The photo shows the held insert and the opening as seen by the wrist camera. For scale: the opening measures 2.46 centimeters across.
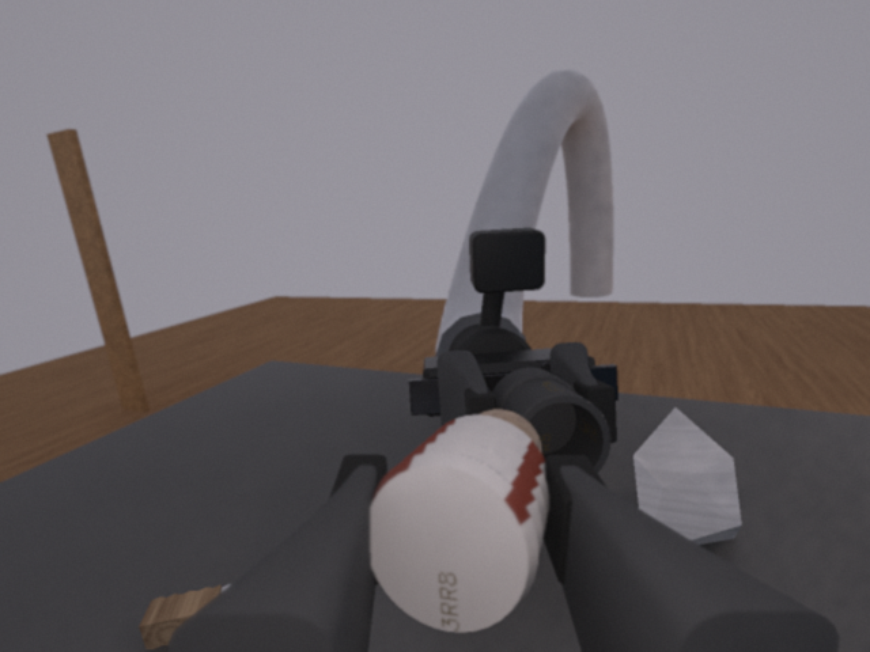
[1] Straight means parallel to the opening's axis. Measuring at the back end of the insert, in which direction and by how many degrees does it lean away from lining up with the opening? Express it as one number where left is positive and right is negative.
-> +19°
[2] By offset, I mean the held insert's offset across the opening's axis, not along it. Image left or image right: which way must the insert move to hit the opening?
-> Image right
